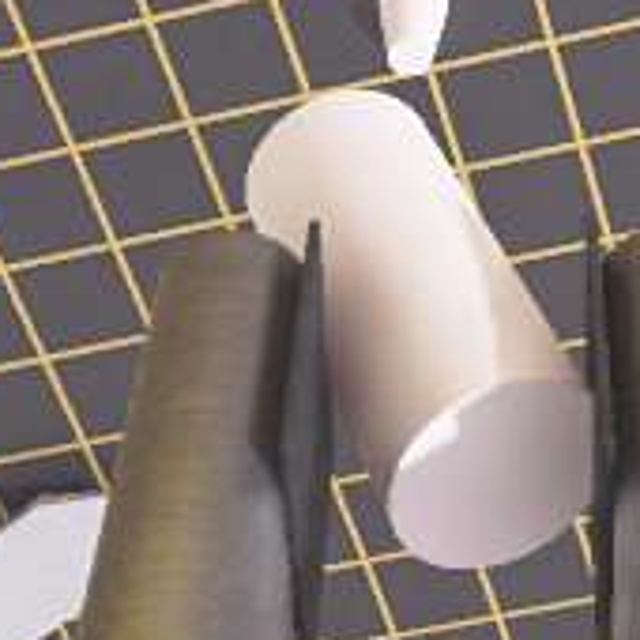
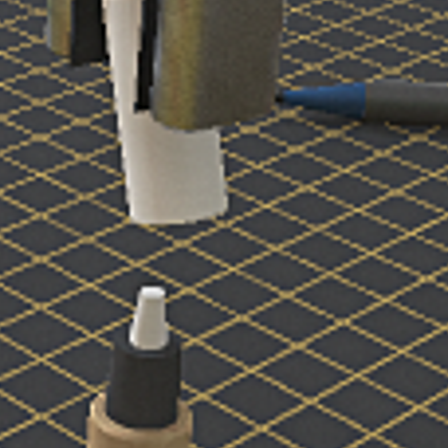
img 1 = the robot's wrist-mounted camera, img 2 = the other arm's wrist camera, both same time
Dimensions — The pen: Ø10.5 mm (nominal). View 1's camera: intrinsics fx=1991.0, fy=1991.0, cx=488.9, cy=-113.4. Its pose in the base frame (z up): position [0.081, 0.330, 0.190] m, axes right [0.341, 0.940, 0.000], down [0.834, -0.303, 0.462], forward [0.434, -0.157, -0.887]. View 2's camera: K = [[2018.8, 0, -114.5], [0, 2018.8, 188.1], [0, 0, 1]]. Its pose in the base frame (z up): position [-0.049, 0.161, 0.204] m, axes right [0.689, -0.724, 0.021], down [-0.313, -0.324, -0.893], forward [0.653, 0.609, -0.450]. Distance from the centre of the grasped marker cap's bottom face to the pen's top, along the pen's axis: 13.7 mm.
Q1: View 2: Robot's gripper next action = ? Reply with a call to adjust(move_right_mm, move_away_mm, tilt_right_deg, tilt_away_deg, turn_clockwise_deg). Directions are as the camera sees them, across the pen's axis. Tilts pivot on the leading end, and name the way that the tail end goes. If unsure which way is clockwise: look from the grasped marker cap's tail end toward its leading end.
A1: adjust(-2.6, 3.3, 12, -17, 0)

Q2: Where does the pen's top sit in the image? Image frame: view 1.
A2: [410, 57]

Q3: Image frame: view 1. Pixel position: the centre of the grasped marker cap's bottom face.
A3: [338, 171]

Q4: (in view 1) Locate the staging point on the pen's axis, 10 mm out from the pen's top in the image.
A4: [405, 137]

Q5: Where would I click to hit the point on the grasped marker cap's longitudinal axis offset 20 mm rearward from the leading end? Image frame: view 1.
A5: [439, 359]

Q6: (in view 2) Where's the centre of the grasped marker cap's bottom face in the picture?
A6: [179, 215]

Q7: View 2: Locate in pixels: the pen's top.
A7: [152, 291]

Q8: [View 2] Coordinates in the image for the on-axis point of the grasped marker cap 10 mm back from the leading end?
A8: [170, 140]

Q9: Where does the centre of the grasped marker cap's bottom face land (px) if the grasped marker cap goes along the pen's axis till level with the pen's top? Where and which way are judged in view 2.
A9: [171, 305]

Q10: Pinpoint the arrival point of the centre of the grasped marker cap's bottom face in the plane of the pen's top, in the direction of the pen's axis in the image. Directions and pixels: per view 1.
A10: [351, 59]

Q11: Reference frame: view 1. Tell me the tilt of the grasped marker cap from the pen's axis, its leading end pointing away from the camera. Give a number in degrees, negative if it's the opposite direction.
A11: 3
